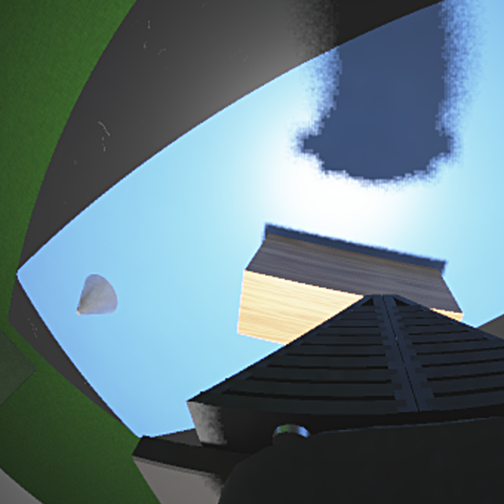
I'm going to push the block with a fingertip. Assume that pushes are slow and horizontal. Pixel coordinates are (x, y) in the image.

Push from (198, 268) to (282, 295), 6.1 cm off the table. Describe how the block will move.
It slides along with almost no turn.

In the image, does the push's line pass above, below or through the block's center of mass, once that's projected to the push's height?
Through it

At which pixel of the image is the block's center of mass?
(348, 299)
